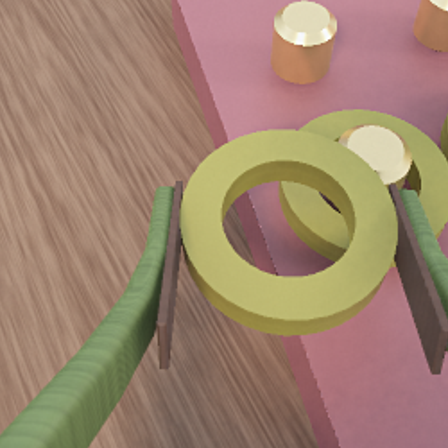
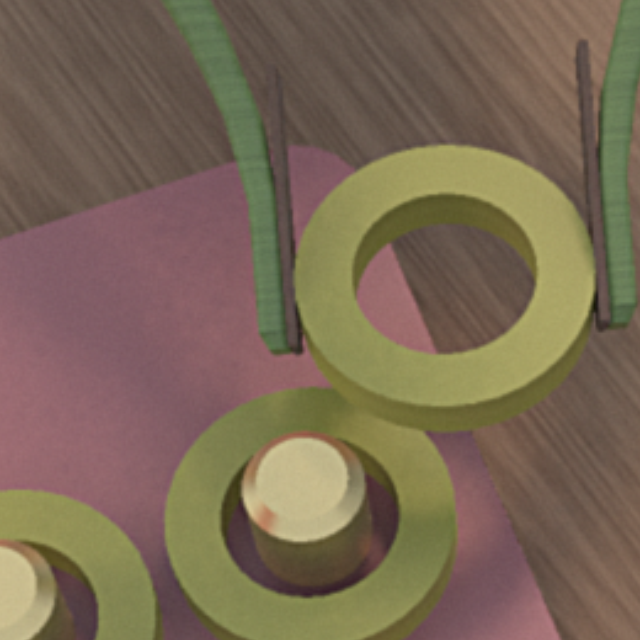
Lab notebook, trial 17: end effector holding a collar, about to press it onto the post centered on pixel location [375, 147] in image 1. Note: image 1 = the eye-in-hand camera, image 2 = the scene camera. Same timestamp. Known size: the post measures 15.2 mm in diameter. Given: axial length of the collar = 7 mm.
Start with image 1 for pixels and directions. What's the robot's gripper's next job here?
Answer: Shift the collar 12.6 mm right and 26.4 mm farther from the camera. Then push it straight on.
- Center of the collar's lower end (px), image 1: (284, 234)
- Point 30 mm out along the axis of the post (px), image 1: (408, 41)
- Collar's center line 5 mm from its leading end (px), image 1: (287, 220)
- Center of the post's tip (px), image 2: (302, 478)
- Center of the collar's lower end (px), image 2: (447, 302)
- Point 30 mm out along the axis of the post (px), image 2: (275, 357)
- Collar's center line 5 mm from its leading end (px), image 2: (445, 281)
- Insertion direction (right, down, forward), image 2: [0.01, 0.37, 0.93]
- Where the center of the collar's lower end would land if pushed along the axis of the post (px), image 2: (448, 313)
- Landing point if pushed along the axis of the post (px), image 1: (283, 242)
